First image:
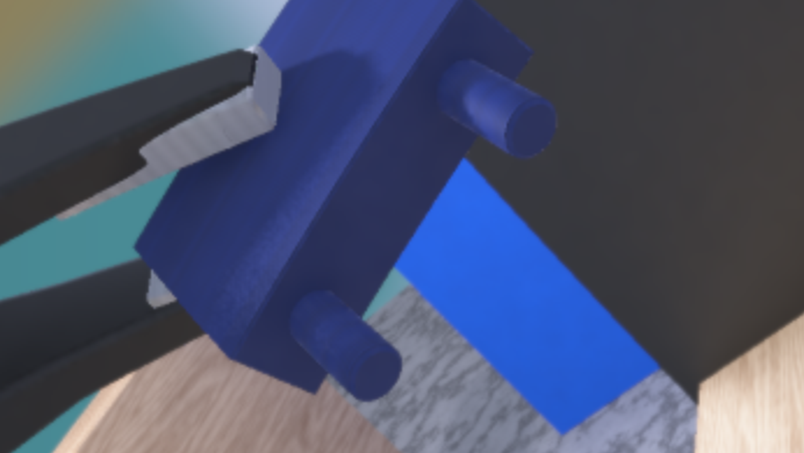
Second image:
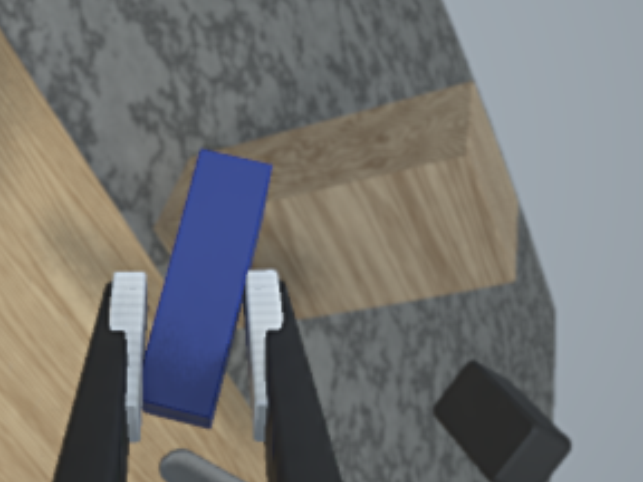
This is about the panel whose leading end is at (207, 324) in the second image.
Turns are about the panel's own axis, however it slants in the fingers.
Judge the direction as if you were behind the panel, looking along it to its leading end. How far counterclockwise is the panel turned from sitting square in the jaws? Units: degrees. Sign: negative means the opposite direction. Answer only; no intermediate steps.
-15
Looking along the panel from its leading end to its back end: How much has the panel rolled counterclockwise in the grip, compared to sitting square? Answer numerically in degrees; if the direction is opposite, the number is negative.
15
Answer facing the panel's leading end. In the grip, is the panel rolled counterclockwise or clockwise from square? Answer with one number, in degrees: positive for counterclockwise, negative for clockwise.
15
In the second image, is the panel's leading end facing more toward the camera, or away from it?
Away
